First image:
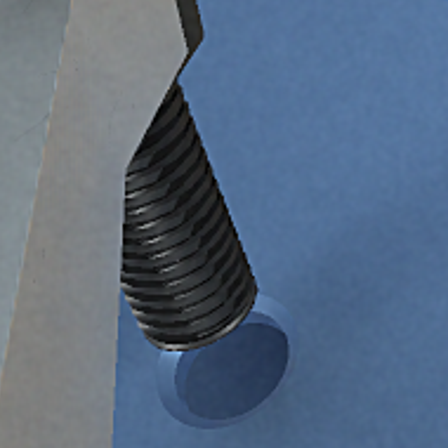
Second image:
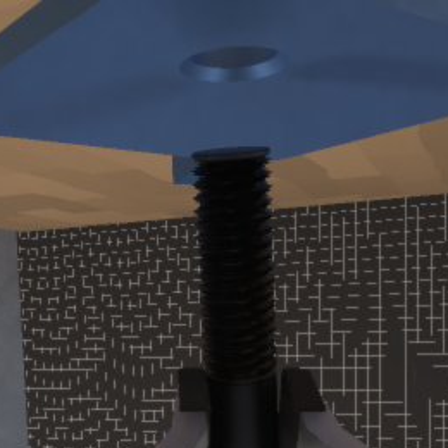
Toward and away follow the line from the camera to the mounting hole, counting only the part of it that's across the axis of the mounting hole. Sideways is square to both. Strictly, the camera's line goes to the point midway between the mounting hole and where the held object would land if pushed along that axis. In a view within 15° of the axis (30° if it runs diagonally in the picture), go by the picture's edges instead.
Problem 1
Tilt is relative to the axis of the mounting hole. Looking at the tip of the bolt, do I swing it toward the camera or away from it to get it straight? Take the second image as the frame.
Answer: Away
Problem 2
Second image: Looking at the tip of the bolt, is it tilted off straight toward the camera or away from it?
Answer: Toward
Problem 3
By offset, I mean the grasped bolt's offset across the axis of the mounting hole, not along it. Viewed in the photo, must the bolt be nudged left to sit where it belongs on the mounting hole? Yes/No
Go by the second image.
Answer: No
